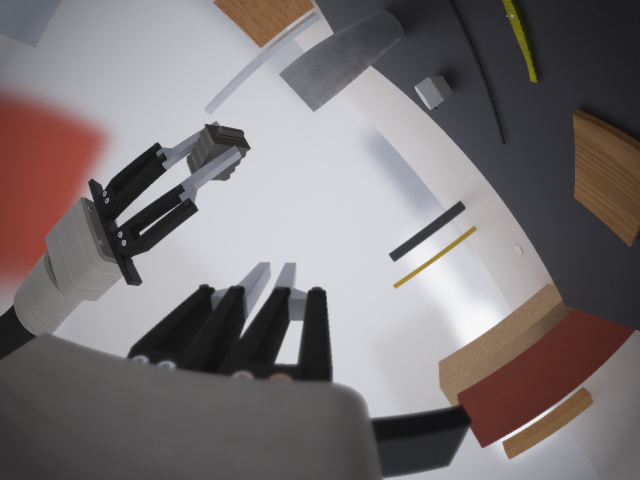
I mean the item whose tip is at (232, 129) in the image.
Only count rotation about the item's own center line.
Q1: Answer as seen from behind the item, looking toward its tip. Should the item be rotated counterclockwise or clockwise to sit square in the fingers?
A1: clockwise
